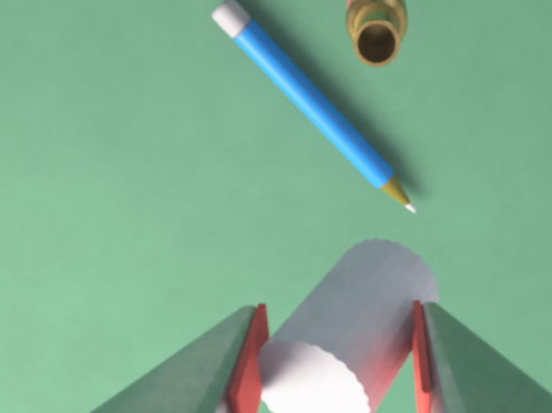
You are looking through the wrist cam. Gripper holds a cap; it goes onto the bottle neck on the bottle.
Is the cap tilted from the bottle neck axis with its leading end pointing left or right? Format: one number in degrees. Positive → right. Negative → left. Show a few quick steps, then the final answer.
Leading end at (387, 285)
20 mm back along its center line: (336, 355)
If it were straight, that would be at (389, 365)
The difference has a component of 52.9 px left
At about 6.74 px/mm, that's 52.9 / 6.74 = 7.8 mm
Its back end leans asin(7.8 / 20) = 23° that way, so its leading end points right
Final answer: 23
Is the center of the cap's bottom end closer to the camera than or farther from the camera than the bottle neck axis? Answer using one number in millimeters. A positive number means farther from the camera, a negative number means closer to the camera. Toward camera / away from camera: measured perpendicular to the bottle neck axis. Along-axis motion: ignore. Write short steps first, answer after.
Leading end at (387, 285), bottle neck at (376, 43)
Gap along the axis ≈ 85.6 mm
Pushed straight on, it lands at (384, 100)
Its miss has a component of 56.7 px farther from the camera
Scale that way ≈ 3.79 px/mm
Offset = 56.7 / 3.79 = 15.0 mm
Final answer: 15.0
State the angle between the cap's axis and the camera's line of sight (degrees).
40°
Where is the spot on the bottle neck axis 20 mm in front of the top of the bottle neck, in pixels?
(376, 69)
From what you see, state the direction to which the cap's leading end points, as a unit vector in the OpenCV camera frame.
[0.40, -0.54, 0.74]
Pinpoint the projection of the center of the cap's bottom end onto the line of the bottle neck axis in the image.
(375, 209)
